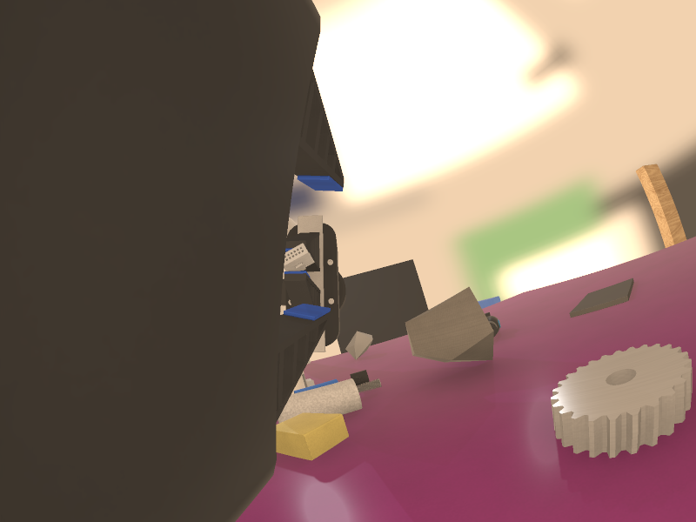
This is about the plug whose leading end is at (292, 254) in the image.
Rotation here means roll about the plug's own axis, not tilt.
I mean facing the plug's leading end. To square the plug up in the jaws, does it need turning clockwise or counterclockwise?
Clockwise

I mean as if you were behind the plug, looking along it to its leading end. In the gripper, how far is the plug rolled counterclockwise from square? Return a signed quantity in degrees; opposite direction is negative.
-27.9

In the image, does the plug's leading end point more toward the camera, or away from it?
Toward

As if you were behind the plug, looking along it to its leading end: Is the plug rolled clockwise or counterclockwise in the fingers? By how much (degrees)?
27.9° clockwise
